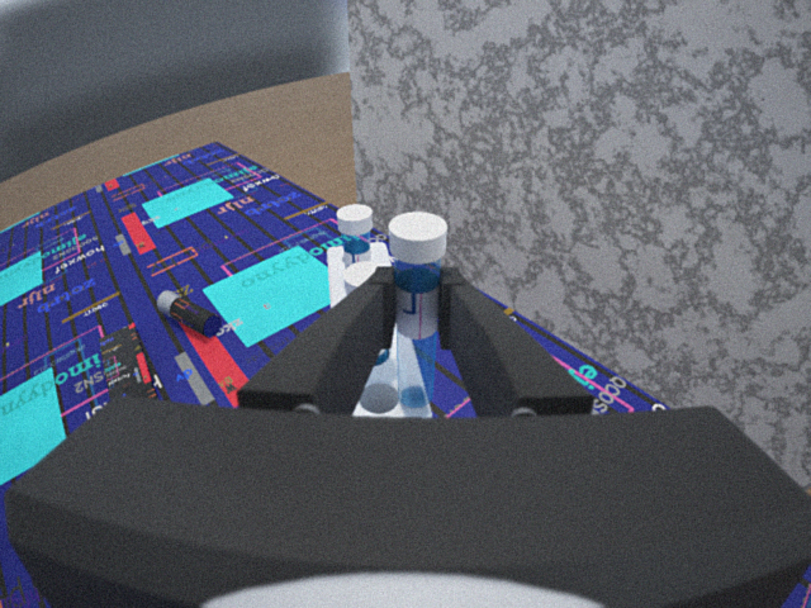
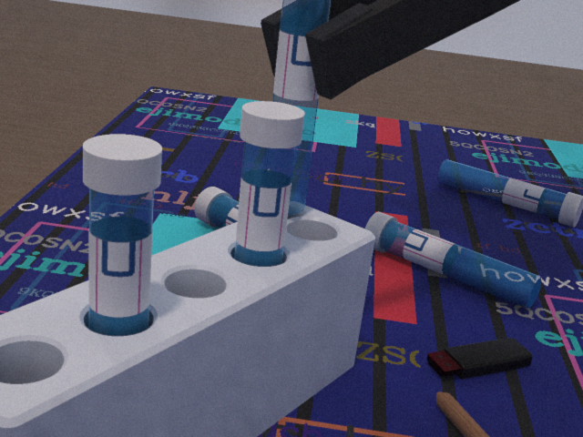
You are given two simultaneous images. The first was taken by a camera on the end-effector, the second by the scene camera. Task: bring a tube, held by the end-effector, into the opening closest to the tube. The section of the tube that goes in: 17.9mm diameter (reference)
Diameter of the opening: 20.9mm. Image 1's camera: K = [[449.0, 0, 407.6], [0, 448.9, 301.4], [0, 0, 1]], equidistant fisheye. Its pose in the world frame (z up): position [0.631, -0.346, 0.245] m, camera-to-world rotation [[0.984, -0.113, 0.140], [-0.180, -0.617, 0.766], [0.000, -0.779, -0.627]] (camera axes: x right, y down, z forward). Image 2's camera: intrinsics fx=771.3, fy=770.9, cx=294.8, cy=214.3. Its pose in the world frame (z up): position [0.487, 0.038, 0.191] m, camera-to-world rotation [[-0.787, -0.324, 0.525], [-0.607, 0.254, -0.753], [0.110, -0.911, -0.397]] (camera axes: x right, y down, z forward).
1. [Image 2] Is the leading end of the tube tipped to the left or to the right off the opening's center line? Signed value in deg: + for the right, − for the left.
0
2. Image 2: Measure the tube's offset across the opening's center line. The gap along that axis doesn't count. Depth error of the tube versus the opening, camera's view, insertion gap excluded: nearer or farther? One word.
farther
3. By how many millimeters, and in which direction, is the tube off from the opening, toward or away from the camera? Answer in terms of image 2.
14 mm away from the camera
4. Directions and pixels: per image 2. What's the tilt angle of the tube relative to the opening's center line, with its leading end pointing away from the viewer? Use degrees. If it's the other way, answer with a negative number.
0
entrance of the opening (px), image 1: (379, 396)
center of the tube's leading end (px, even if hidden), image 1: (415, 395)
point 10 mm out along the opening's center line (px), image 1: (378, 384)
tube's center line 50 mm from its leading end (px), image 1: (416, 322)
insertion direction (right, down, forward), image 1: [0.00, 0.78, 0.63]
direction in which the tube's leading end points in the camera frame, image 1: [0.00, 0.78, 0.63]
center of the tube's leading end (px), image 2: (283, 207)
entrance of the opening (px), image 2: (312, 228)
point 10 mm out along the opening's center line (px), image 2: (315, 205)
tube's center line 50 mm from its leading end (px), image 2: (296, 90)
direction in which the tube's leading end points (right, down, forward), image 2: [-0.11, 0.91, 0.40]
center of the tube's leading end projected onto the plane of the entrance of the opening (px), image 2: (282, 211)
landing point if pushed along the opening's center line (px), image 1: (415, 397)
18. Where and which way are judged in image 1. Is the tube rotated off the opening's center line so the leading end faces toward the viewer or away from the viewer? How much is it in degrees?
0°
